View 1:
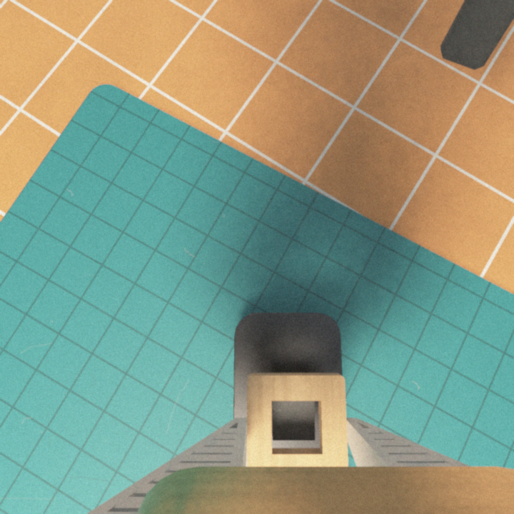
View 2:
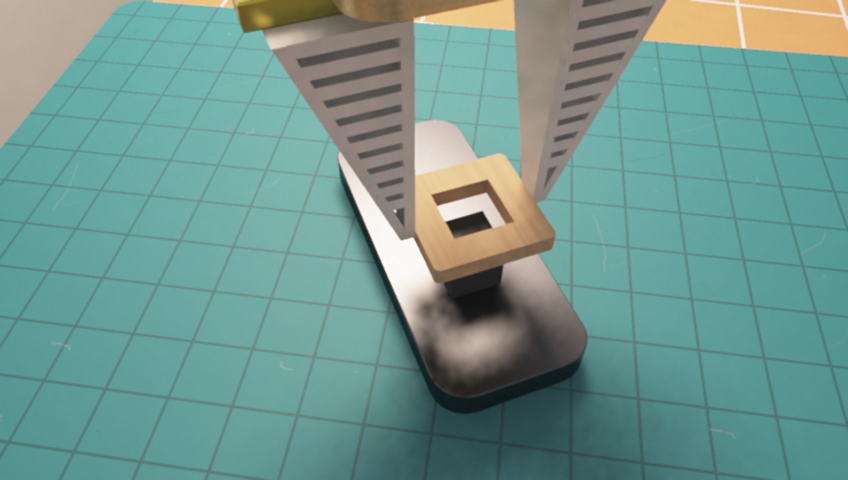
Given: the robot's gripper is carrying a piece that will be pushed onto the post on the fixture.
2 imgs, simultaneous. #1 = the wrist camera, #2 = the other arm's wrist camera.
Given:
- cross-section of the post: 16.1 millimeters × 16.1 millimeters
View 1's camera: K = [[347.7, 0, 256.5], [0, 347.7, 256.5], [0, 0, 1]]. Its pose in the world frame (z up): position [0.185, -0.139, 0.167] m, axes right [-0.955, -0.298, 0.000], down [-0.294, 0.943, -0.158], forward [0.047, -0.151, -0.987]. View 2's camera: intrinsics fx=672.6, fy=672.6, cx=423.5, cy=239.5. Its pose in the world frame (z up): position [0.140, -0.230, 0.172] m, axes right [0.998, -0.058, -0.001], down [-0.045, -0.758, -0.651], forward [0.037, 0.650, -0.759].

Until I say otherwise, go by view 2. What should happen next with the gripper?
It's lined up and straight, so push it straight on.
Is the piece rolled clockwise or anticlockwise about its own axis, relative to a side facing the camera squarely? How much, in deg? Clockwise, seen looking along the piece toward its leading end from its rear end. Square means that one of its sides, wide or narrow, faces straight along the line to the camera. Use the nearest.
27° anticlockwise
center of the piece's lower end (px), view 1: (295, 422)
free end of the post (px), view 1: (293, 417)
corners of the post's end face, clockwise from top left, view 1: (272, 395), (314, 395), (315, 440), (272, 440)
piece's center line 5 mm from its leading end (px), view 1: (296, 426)
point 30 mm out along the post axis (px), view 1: (304, 448)
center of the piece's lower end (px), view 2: (470, 221)
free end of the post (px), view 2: (468, 236)
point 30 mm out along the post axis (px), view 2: (474, 159)
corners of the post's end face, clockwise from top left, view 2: (432, 224), (482, 210), (505, 249), (453, 265)
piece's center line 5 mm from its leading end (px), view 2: (471, 209)
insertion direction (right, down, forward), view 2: [0.00, 0.65, 0.76]
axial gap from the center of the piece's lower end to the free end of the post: 6.8 mm
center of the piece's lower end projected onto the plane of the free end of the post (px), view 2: (469, 237)
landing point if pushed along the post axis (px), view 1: (293, 416)
